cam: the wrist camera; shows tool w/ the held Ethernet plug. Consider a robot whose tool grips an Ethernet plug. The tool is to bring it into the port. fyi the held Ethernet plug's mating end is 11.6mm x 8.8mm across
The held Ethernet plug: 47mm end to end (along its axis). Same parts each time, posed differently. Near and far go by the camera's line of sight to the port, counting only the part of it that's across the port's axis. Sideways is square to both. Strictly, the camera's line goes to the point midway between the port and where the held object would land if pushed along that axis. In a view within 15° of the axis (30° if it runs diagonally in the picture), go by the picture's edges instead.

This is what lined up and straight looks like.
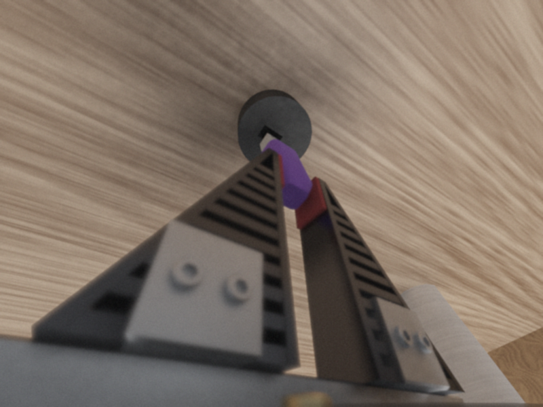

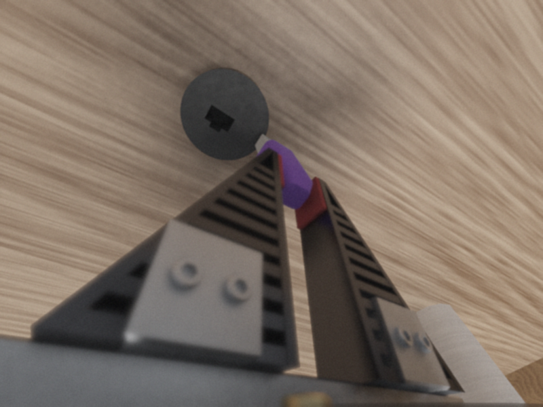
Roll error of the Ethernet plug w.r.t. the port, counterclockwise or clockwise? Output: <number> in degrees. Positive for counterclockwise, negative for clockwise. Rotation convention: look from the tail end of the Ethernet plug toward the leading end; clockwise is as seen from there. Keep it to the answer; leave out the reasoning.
0.0
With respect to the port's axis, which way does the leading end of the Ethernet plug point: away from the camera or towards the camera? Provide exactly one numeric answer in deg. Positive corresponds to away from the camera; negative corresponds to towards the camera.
-3.0

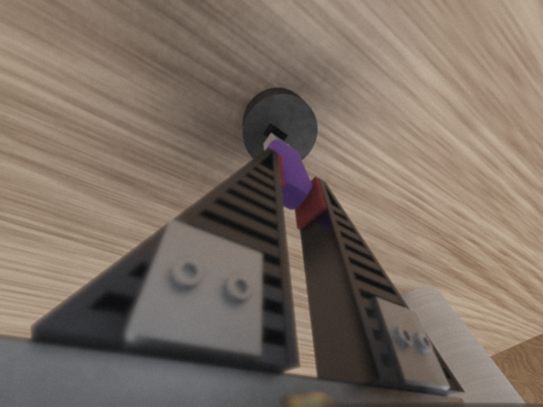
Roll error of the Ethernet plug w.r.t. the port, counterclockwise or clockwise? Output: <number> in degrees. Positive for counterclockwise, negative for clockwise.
0.0
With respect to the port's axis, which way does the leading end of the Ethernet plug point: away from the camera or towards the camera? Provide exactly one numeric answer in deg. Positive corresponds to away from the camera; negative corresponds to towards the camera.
0.8

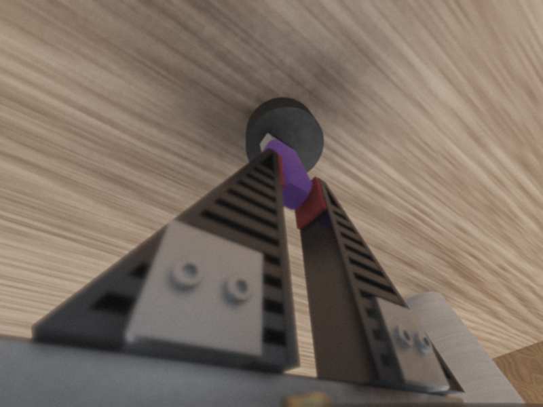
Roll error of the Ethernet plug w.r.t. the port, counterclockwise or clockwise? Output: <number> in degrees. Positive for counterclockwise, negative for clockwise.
2.0
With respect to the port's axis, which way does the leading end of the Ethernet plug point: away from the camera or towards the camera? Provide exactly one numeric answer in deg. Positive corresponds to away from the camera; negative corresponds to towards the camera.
1.5

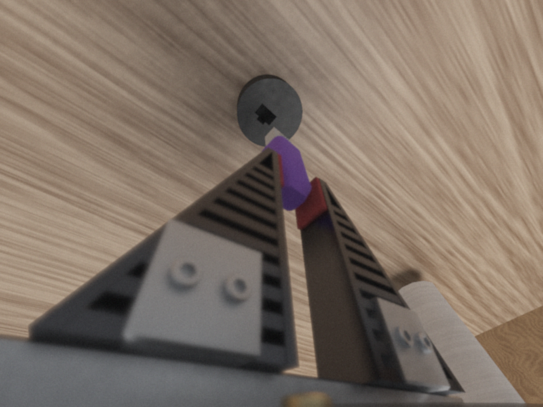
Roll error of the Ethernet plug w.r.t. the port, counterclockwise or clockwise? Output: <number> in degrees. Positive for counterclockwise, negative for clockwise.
1.0
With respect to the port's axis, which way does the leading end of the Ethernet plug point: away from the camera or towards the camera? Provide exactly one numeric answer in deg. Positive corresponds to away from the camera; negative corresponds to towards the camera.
-2.6

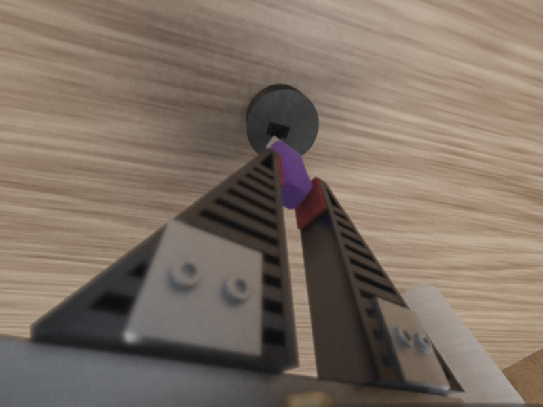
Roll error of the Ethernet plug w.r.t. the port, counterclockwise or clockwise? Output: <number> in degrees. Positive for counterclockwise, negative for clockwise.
-19.2
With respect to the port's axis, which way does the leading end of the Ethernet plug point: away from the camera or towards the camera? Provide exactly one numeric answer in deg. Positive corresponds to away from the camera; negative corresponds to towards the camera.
2.9

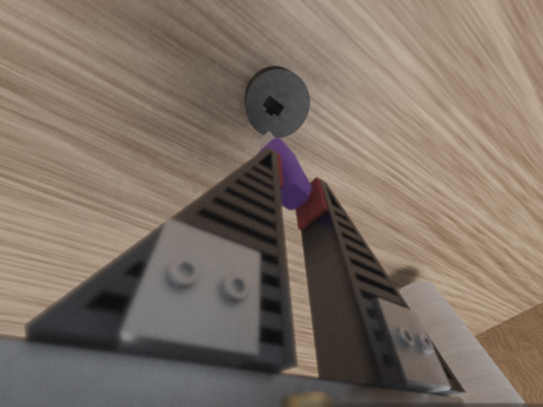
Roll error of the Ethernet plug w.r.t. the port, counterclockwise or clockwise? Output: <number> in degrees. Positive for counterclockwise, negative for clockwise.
-13.2
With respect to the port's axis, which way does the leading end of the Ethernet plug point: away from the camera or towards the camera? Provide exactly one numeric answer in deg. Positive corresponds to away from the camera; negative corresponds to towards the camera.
-1.3

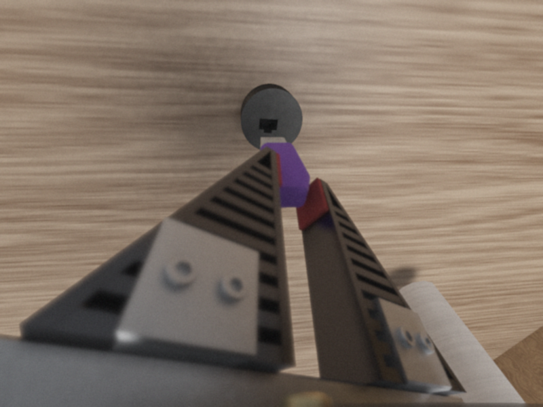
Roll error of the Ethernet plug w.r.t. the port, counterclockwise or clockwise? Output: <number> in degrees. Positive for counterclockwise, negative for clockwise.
1.8
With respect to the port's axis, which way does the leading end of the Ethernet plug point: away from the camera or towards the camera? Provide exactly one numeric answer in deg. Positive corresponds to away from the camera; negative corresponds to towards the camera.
-1.0
